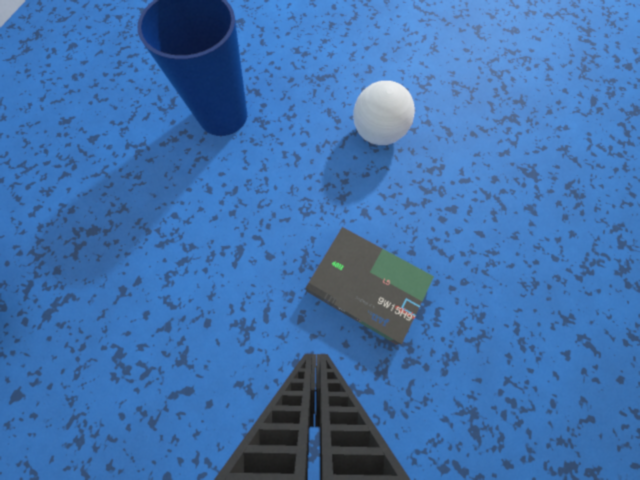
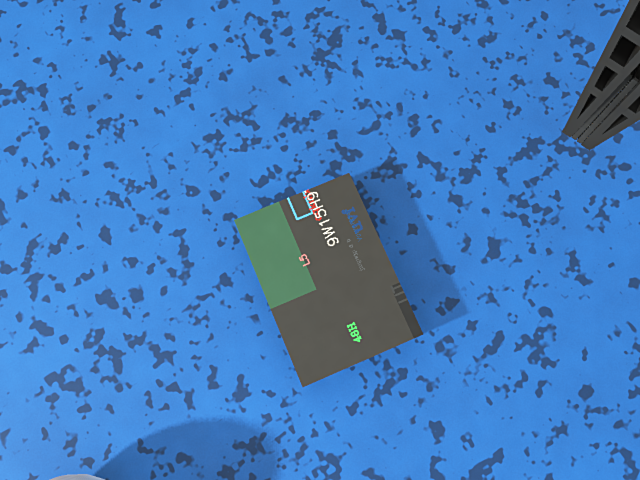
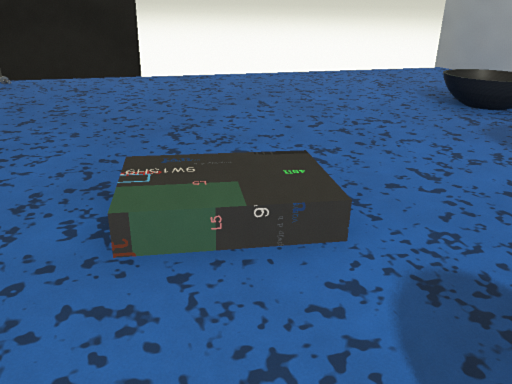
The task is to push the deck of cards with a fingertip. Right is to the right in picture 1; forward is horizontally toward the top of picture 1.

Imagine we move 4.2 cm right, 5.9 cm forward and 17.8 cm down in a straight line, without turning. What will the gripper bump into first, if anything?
The deck of cards
